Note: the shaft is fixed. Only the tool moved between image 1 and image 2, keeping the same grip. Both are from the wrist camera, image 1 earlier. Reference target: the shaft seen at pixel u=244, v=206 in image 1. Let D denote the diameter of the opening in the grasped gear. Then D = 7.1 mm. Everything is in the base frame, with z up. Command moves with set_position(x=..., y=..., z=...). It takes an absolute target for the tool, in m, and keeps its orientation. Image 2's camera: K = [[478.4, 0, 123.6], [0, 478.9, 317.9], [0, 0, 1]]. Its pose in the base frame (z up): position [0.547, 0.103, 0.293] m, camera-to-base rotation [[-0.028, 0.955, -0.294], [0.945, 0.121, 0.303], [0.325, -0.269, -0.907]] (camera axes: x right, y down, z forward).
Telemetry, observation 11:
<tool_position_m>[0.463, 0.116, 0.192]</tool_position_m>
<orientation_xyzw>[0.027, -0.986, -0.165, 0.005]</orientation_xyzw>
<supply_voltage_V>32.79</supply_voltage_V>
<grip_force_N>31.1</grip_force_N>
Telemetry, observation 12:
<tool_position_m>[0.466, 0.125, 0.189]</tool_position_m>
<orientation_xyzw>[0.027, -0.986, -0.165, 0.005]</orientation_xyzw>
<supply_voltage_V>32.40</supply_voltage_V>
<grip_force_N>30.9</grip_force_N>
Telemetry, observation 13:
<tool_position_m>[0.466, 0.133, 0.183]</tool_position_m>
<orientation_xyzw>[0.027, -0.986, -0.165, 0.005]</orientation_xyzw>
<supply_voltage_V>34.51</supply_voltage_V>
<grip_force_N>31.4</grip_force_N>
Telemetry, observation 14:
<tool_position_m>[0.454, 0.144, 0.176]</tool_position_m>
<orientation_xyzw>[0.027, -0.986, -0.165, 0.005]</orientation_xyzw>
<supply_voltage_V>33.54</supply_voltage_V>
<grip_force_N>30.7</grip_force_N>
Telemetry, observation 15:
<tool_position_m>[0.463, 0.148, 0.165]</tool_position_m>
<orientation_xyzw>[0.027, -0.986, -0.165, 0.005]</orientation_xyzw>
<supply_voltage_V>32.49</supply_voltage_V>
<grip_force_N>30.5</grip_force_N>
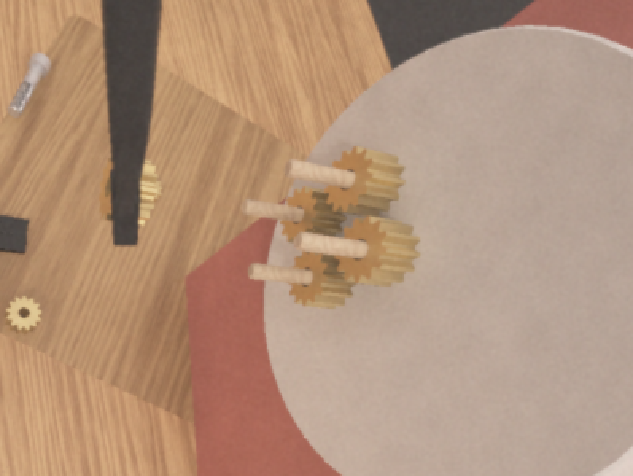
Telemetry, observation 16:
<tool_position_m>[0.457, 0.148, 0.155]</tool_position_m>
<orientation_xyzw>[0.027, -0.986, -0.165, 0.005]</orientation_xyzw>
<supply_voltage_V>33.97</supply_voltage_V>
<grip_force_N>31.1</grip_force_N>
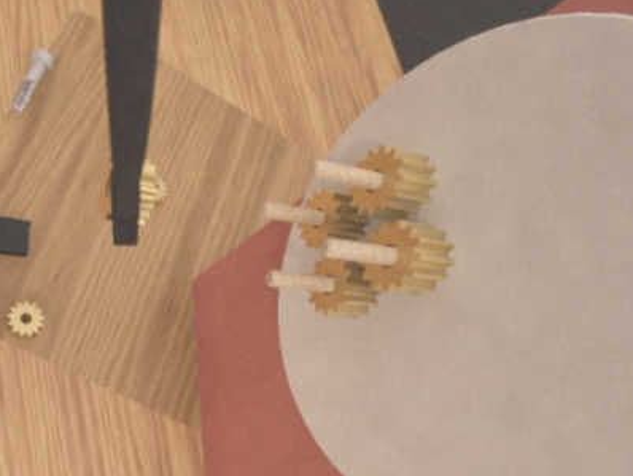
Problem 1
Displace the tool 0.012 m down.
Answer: set_position(x=0.457, y=0.148, z=0.143)
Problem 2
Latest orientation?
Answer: [0.027, -0.986, -0.165, 0.005]
